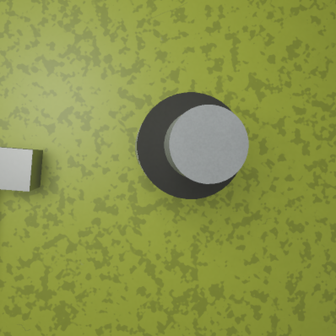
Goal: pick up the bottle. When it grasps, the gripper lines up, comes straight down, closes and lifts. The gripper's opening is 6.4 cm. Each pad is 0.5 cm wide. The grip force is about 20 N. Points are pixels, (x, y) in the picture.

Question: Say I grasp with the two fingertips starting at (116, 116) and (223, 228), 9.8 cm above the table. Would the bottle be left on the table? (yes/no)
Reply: yes
